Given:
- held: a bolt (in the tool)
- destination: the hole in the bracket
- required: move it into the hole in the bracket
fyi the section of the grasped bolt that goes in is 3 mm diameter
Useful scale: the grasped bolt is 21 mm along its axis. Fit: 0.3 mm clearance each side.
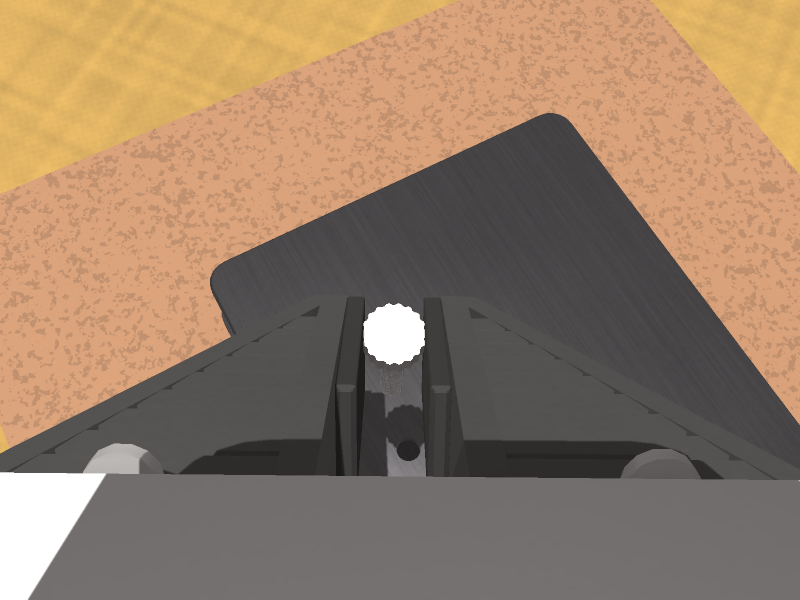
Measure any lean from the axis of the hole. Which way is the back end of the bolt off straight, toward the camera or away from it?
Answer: Toward the camera, by 3.4°.
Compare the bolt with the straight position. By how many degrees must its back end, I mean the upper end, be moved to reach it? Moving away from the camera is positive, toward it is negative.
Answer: +3.4°
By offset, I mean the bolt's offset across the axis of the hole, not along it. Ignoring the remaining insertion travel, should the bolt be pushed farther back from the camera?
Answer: No.
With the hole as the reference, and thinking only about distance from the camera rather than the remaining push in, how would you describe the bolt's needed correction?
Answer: Closer to the camera
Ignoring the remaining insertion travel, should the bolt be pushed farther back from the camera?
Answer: No.
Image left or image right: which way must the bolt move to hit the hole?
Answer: Image right
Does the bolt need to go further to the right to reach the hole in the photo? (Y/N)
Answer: Y
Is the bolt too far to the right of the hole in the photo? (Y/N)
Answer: N
